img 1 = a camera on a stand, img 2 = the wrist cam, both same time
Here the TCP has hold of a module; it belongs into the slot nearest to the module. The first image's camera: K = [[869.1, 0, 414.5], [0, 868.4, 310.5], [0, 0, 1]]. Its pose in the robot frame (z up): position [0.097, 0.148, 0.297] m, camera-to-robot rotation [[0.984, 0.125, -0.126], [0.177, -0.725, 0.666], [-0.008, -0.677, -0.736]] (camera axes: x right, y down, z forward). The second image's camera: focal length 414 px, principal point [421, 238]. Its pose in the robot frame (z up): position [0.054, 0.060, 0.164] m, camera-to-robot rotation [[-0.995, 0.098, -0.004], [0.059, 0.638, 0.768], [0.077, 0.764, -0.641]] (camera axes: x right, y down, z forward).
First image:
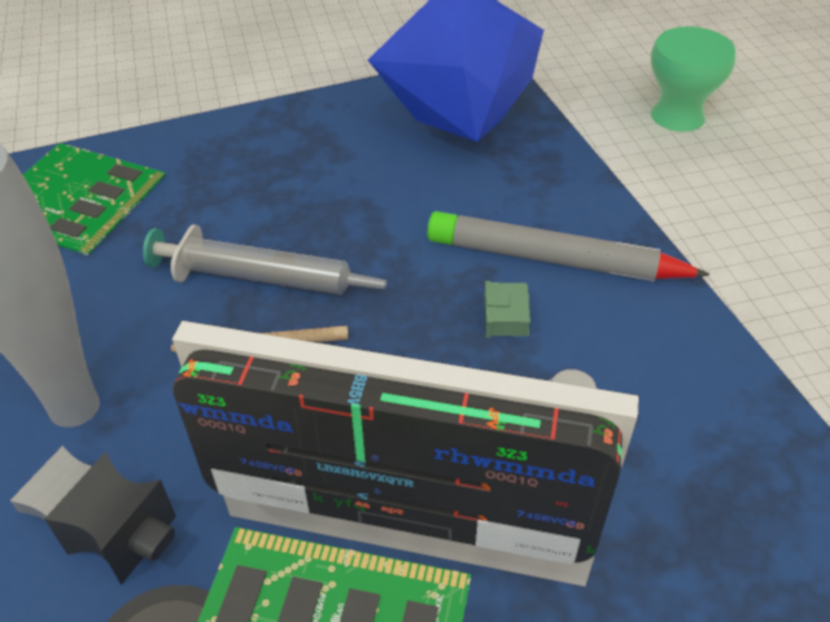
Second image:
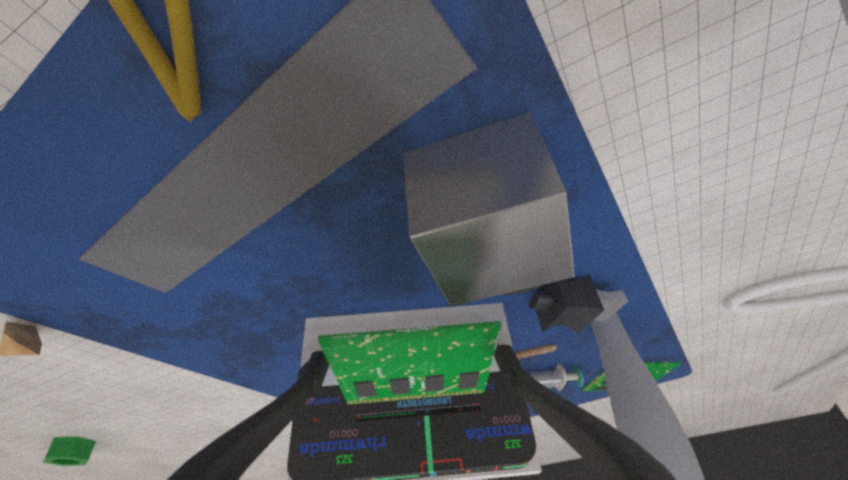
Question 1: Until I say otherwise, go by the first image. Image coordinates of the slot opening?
[375, 467]
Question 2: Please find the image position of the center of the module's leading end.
[351, 551]
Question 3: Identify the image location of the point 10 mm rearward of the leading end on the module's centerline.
[339, 589]
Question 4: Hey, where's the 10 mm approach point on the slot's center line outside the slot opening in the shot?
[366, 499]
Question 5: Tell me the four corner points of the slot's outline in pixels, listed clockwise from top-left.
[265, 443], [490, 485], [489, 491], [267, 449]
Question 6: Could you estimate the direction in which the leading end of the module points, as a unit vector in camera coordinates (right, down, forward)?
[0.21, -0.72, 0.66]
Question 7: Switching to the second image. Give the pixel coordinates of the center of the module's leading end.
[416, 396]
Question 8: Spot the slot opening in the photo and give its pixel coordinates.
[418, 413]
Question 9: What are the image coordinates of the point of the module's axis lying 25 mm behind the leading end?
[414, 374]
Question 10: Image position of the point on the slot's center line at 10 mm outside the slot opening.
[417, 406]
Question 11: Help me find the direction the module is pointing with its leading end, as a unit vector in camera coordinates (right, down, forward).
[0.02, 0.64, 0.77]
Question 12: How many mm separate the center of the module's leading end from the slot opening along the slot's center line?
25 mm
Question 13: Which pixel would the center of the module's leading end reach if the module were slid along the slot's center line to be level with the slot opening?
[418, 414]
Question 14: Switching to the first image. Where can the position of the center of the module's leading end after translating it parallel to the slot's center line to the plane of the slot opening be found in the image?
[376, 465]
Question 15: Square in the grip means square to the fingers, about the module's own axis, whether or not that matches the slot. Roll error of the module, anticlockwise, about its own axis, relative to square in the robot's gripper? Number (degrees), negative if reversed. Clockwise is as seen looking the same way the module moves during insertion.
2
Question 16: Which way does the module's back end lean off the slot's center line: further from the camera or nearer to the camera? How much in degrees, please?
0 deg
